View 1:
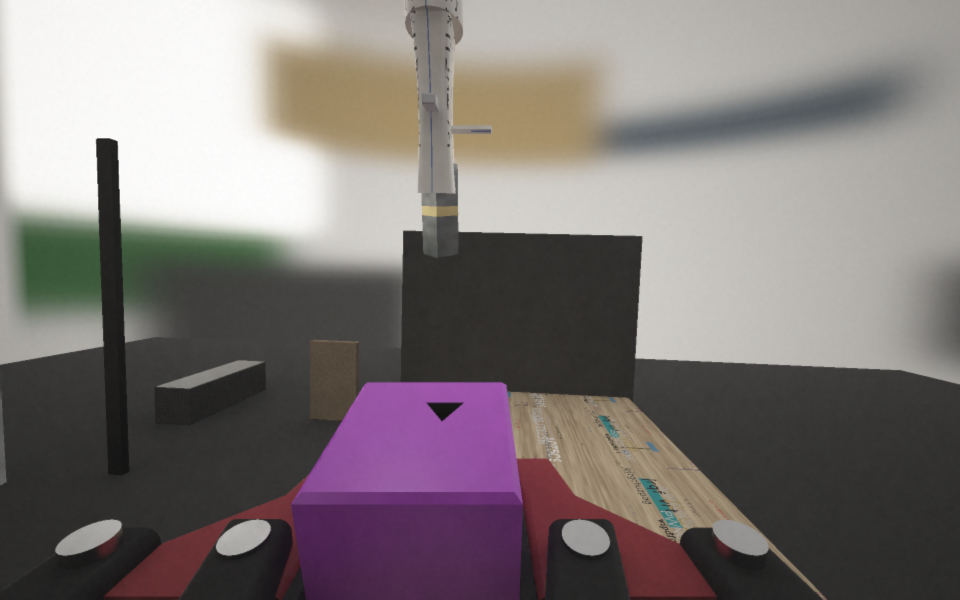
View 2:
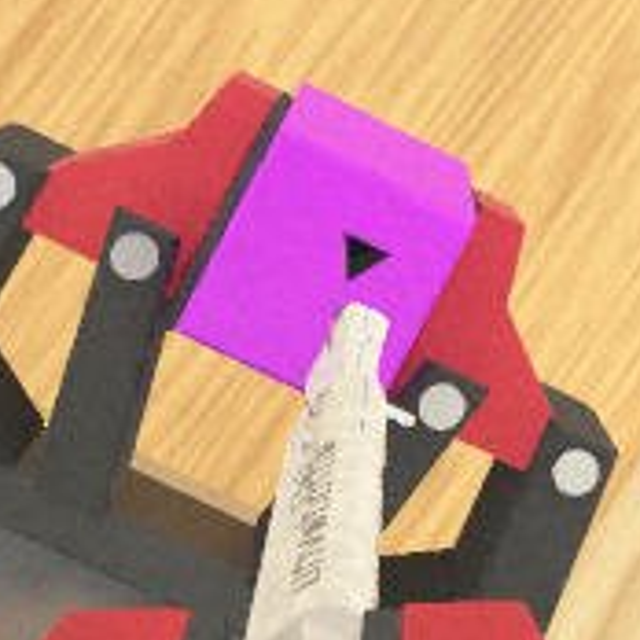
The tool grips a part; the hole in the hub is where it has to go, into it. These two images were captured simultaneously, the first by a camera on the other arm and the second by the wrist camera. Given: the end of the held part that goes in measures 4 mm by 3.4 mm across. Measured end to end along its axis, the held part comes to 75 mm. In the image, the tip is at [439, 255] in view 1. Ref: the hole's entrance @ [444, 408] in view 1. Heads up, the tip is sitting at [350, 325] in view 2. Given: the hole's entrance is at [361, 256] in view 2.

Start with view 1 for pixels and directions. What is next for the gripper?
It's lined up and straight, so guide it straight in.
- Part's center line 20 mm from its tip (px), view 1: [435, 46]
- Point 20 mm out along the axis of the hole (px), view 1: [439, 244]
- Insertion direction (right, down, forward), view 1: [0.00, 0.96, 0.26]
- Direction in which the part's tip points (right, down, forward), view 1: [-0.01, 0.96, 0.26]
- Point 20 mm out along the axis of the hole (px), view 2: [349, 330]
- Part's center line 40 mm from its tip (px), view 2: [312, 599]
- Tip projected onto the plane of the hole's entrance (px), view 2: [360, 256]
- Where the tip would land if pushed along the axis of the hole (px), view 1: [444, 408]
